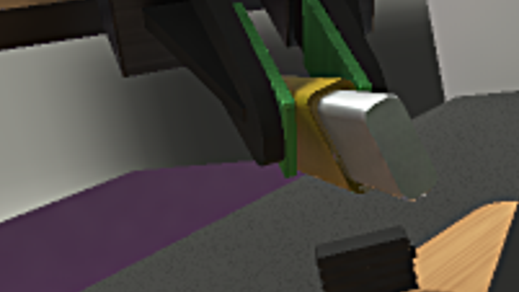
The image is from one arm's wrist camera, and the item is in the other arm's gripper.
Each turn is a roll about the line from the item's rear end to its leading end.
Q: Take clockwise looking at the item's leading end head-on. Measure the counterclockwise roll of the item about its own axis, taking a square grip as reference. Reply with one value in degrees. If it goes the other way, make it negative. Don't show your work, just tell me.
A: 14
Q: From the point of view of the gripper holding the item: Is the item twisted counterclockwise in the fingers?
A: No
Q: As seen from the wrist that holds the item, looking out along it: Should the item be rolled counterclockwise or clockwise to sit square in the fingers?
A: Counterclockwise
